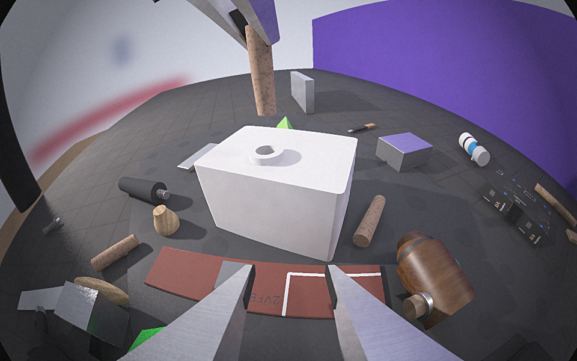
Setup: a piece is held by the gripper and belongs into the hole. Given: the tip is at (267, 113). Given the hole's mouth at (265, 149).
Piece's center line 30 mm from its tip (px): (260, 55)
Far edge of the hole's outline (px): (265, 145)
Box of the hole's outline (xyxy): [255, 145, 276, 154]
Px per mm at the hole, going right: 1.8
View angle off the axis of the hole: 64°
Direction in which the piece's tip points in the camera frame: [0.08, 0.82, 0.56]
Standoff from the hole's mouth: 0.0202 m
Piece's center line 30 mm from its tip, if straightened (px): (262, 55)
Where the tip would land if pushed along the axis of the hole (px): (270, 148)

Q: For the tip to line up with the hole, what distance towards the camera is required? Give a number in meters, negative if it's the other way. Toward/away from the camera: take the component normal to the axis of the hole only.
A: +0.0015

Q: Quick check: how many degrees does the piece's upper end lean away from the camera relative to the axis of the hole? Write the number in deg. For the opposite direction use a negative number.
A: +2

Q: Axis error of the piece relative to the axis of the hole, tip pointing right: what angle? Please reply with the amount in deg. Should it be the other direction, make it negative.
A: +2
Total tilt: 3°
